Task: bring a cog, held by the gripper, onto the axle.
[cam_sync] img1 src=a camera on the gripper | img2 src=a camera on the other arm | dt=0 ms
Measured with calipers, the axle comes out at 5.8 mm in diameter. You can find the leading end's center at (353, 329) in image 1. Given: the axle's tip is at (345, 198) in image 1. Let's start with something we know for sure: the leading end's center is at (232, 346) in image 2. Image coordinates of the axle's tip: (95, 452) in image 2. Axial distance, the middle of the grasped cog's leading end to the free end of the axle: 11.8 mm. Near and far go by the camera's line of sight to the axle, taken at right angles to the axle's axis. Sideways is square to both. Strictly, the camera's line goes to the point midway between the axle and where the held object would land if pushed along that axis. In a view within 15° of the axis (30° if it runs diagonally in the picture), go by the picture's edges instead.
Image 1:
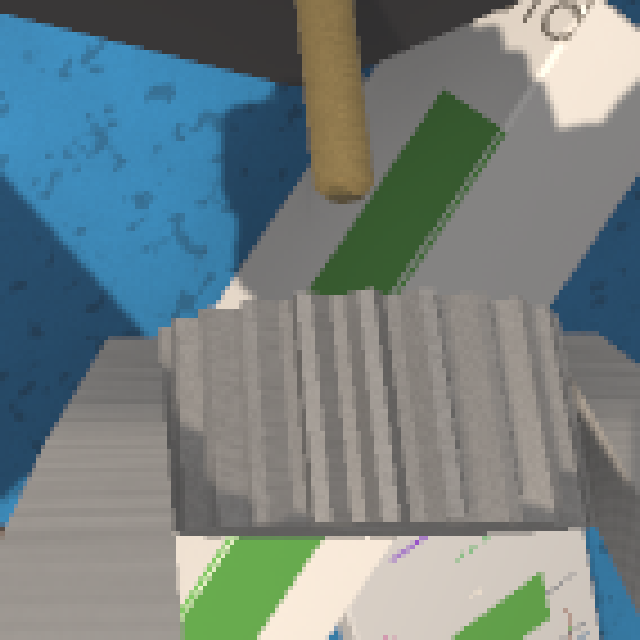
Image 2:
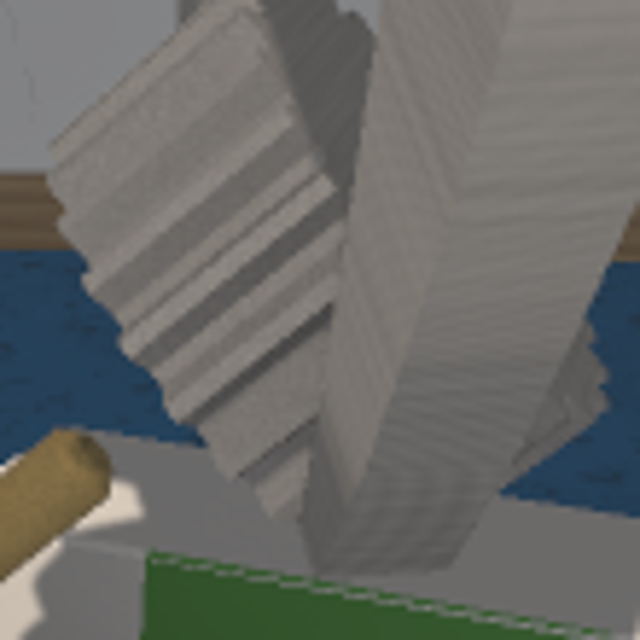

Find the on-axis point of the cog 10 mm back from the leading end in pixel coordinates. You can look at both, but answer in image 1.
(366, 452)

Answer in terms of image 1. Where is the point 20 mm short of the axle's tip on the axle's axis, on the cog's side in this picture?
(369, 429)

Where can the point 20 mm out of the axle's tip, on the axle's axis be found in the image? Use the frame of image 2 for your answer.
(332, 263)

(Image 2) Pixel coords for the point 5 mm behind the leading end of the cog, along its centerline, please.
(293, 298)

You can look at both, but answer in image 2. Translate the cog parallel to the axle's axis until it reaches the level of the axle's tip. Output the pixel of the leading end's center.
(95, 457)

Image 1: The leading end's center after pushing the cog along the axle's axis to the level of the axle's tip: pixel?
(339, 198)

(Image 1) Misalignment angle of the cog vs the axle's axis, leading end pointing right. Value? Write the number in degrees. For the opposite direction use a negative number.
0
